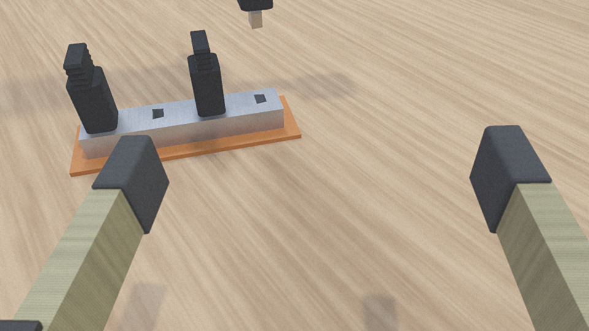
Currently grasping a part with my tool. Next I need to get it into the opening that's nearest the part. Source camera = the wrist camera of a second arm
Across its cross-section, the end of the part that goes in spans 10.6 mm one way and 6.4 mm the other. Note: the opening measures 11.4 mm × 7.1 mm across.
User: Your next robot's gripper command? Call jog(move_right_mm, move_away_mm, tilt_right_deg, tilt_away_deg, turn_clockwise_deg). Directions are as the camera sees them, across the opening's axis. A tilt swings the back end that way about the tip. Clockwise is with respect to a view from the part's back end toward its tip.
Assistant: jog(0.3, 0.0, 0, -1, 0)

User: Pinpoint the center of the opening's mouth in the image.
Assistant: [260, 98]

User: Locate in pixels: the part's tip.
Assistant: [255, 25]

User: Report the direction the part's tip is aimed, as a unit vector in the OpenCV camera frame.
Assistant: [-0.01, 0.72, 0.69]

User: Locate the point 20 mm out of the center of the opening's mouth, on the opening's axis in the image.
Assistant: [258, 72]

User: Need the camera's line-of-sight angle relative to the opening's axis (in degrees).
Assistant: 55

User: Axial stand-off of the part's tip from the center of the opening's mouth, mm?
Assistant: 52.4 mm

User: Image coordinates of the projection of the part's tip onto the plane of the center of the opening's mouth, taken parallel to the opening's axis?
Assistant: [259, 98]

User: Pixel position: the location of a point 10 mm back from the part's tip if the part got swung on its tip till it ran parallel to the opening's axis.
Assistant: [254, 8]

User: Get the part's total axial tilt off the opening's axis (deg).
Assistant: 1
